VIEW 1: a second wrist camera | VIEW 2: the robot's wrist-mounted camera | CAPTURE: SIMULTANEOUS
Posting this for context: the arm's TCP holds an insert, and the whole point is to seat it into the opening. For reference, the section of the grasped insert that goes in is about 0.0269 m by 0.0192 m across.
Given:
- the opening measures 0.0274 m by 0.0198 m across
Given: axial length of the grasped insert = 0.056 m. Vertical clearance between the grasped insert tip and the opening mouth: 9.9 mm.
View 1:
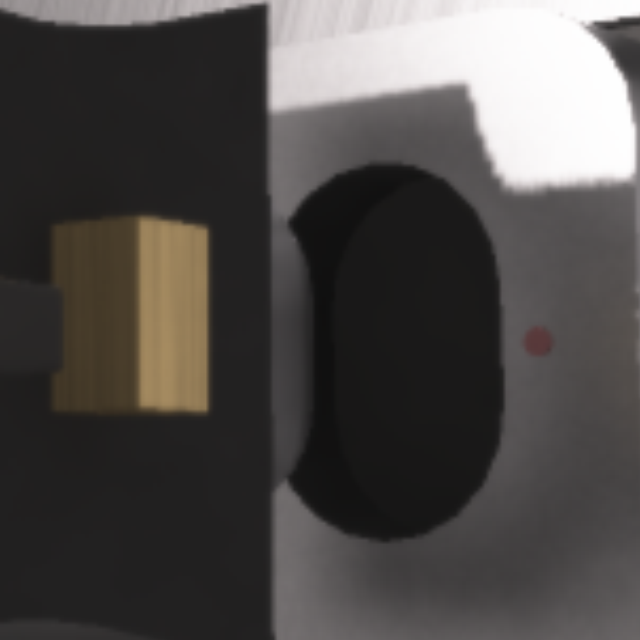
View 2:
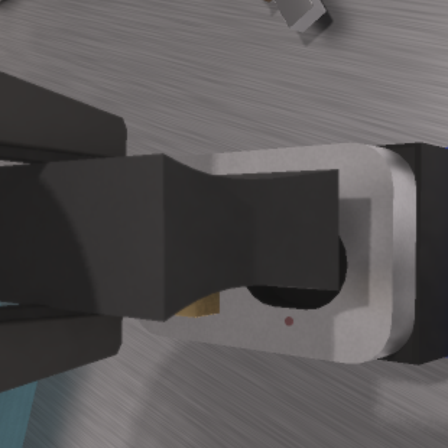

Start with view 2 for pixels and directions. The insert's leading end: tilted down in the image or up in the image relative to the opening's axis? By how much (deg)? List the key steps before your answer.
Leading end at (263, 228)
50 mm back along its center line: (82, 234)
If it were straight, that would be at (76, 224)
The difference has a component of 10.3 px down in the image
At about 6.48 px/mm, that's 10.3 / 6.48 = 1.6 mm
Its back end leans asin(1.6 / 50) = 2° that way, so its leading end points up in the image
Answer: up, 2°

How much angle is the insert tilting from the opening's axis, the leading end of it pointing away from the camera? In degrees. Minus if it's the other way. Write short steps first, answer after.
If it were straight, the insert would be seen about 35° from end-on
It's seen about 34° from end-on
Its back end leans 35 - 34 = 1° towards the camera, so its leading end points away from the camera
Answer: 1

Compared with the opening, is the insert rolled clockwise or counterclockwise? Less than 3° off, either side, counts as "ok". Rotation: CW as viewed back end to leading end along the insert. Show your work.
Across its leading end, its midline runs from (263, 188) to (263, 267)
Matched to the opening, that would run from (263, 188) to (264, 267)
So it's rolled about 0°
Answer: ok

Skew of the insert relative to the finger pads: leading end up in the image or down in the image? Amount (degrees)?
up, 3°
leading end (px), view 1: (215, 354)
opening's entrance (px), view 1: (379, 351)
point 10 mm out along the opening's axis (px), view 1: (301, 347)
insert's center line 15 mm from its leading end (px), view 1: (86, 340)
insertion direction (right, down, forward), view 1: [0.67, 0.04, 0.74]
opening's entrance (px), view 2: (290, 262)
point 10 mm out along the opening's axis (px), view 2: (263, 263)
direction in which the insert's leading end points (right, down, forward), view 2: [0.65, -0.02, 0.76]
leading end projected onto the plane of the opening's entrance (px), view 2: (290, 228)
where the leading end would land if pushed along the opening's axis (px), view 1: (293, 357)
